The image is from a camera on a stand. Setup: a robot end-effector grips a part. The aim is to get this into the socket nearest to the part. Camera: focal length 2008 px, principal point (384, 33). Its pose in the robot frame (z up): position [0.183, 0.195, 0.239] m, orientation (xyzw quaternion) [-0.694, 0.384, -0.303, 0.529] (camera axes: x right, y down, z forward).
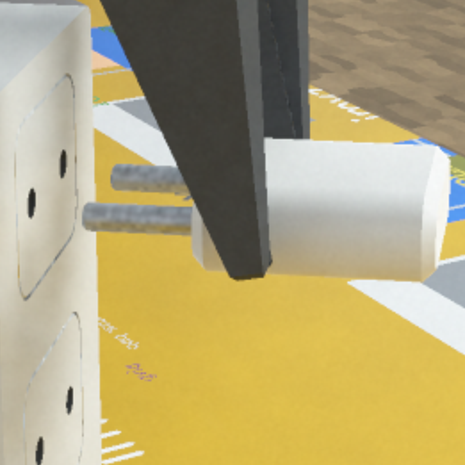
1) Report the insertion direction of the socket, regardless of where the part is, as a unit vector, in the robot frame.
[-0.43, 0.90, 0.00]
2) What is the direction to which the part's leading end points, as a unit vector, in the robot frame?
[-0.43, 0.90, 0.00]
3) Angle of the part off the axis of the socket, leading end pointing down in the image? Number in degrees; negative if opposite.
0.0
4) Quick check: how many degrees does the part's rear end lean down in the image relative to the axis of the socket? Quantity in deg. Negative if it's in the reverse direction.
0.0
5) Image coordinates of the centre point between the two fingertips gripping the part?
(274, 226)
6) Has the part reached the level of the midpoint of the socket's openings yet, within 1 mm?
no
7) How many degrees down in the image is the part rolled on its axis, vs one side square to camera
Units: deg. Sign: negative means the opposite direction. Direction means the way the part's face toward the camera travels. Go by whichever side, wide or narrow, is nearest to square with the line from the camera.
+19.6
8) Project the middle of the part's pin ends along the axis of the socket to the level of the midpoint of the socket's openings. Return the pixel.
(47, 193)
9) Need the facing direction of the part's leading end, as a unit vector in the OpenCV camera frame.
[-0.99, -0.04, 0.09]
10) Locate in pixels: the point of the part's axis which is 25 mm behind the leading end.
(256, 203)
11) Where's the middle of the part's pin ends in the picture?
(99, 196)
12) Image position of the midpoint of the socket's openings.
(47, 183)
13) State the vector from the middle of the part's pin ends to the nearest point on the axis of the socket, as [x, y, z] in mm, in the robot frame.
[0.2, 0.1, 1.7]
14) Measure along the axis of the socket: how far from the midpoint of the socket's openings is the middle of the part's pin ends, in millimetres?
8.3 mm
